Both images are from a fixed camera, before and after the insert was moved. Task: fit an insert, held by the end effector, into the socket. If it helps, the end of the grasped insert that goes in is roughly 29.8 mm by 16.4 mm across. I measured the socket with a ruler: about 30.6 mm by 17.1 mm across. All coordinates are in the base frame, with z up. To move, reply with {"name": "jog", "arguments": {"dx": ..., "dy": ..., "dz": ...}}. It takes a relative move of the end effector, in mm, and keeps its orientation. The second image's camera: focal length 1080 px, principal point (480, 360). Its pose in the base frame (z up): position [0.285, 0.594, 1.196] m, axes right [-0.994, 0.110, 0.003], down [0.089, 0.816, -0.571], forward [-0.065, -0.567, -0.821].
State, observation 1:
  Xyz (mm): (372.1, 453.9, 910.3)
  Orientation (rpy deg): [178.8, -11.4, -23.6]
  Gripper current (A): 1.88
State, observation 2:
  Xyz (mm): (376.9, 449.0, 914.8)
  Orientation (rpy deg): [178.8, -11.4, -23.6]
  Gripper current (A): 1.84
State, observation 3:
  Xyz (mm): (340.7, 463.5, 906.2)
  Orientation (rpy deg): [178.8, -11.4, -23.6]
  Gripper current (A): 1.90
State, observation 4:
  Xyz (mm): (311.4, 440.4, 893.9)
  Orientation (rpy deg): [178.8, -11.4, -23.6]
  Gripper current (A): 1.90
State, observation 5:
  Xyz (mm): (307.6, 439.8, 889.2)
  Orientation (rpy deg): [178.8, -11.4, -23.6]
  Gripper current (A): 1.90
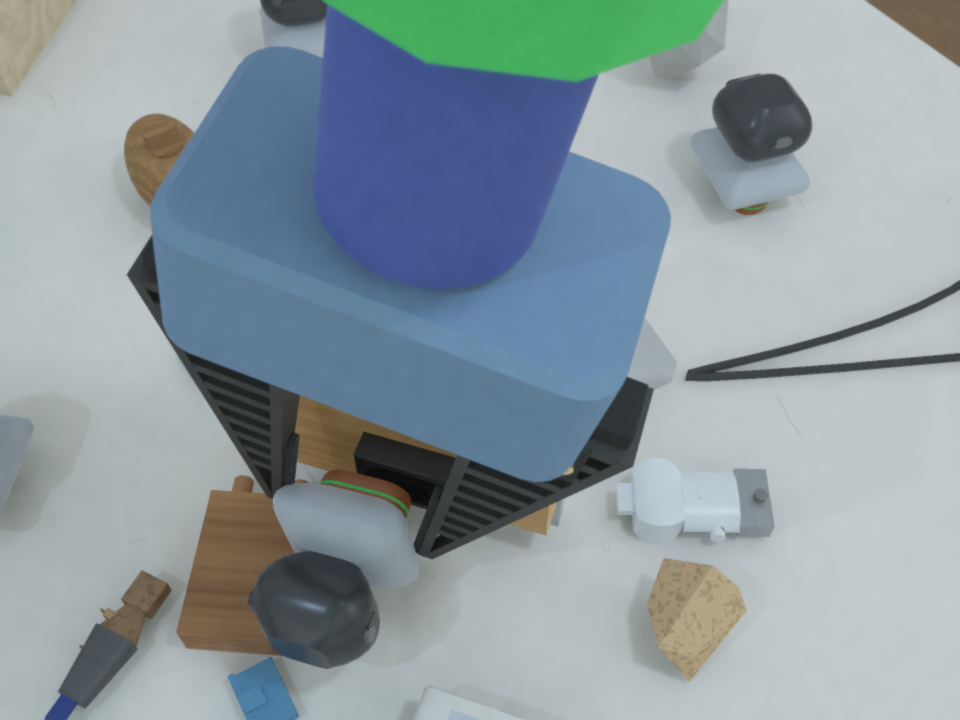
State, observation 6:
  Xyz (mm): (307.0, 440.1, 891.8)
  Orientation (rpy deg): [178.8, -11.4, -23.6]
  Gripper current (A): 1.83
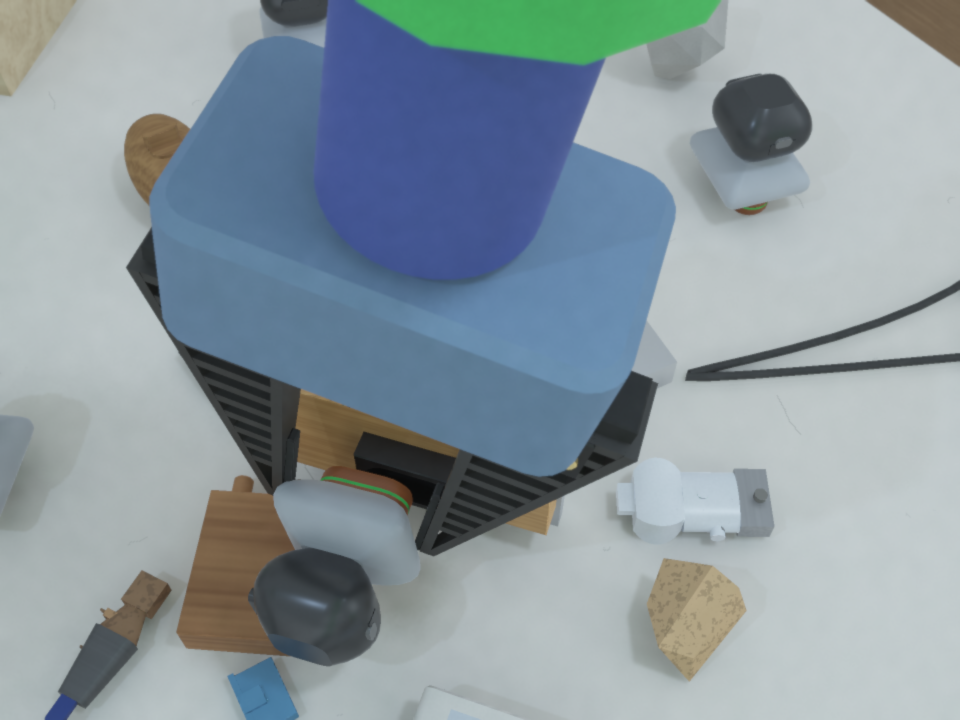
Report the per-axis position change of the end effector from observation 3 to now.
(-33.7, -23.4, -14.4)
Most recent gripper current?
1.83 A
